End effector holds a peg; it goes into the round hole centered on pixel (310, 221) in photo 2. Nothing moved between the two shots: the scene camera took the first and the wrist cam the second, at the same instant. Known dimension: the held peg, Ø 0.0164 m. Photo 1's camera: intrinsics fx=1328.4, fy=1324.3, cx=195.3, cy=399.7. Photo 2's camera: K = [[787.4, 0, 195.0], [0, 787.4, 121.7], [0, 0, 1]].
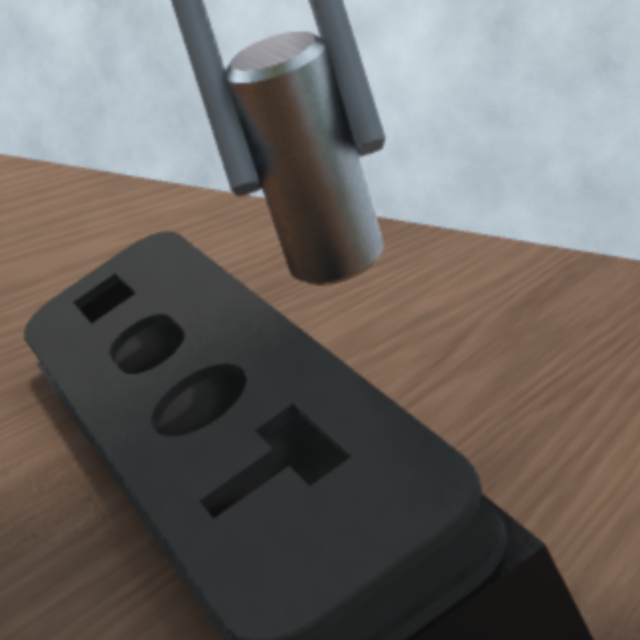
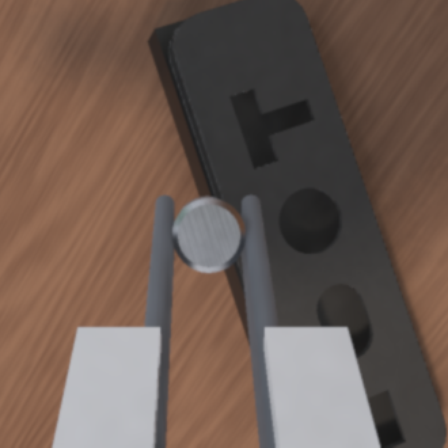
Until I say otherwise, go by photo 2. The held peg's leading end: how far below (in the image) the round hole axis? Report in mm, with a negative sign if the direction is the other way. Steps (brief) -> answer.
Tip at (206, 226), round hole at (310, 221)
Gap along the axis ≈ 11.5 mm
Pushed straight in, it lands at (199, 225)
Its miss has a component of 3.3 px down in the image
Scale that way ≈ 3.51 px/mm
Offset = 3.3 / 3.51 = 0.9 mm
Answer: 0.9
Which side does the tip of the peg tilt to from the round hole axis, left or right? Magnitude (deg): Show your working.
Tip at (206, 226)
30 mm back along its center line: (208, 233)
If it were straight, that would be at (230, 232)
The difference has a component of 21.2 px left
At about 4.24 px/mm, that's 21.2 / 4.24 = 5.0 mm
Its rear end leans asin(5.0 / 30) = 10° that way, so its tip points right
Answer: 10 degrees right
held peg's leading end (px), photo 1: (338, 263)
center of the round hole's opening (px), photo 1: (198, 399)
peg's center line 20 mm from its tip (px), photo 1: (305, 157)
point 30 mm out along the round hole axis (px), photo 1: (113, 266)
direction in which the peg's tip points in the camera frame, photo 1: [0.32, 0.80, 0.51]
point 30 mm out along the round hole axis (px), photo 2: (347, 225)
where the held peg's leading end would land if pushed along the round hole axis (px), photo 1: (366, 315)
